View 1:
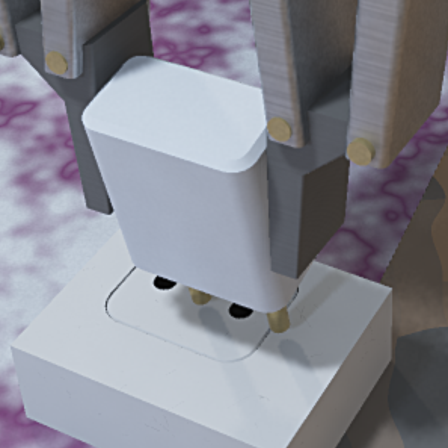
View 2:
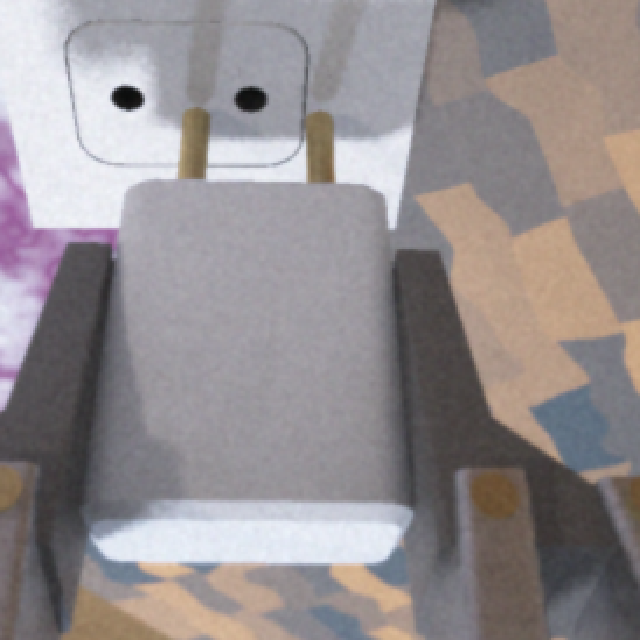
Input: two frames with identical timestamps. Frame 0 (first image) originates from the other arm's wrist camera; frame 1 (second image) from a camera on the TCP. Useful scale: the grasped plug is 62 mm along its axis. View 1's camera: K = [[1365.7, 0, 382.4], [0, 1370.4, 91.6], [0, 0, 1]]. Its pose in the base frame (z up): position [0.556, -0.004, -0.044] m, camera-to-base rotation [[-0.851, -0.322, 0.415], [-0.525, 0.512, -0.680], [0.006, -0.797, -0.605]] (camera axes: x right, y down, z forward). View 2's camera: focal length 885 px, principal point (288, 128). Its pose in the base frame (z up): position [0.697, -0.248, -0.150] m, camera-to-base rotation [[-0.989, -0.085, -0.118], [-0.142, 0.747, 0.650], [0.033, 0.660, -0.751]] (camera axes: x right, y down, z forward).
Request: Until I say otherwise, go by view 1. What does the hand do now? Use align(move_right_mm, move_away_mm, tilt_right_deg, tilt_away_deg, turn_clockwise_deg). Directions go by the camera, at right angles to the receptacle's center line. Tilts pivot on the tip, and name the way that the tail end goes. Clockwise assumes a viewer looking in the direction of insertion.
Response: align(-7.6, 7.7, 7, 7, 0)
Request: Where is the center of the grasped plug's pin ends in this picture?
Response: (240, 311)
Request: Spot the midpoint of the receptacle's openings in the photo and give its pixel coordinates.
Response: (202, 295)
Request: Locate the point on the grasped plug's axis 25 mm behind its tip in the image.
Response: (220, 236)
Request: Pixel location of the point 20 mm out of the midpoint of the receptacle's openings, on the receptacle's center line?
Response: (195, 226)
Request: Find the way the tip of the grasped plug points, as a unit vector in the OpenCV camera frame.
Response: [0.09, 0.70, 0.71]
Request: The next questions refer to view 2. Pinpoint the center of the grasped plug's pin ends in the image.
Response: (258, 115)
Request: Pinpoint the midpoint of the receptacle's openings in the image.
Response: (189, 99)
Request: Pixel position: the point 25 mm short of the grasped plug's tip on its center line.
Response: (254, 254)
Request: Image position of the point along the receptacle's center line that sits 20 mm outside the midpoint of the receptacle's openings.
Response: (182, 190)
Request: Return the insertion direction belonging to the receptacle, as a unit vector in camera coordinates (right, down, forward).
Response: [-0.03, -0.66, 0.75]
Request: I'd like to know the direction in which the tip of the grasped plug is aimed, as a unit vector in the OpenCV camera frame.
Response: [0.00, -0.77, 0.63]
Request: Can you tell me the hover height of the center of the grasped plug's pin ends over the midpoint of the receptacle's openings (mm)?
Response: 2
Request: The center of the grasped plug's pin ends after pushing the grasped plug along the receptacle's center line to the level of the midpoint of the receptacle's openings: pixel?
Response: (258, 109)
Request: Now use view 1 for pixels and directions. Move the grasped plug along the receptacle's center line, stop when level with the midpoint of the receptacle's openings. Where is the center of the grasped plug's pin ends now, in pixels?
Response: (241, 317)
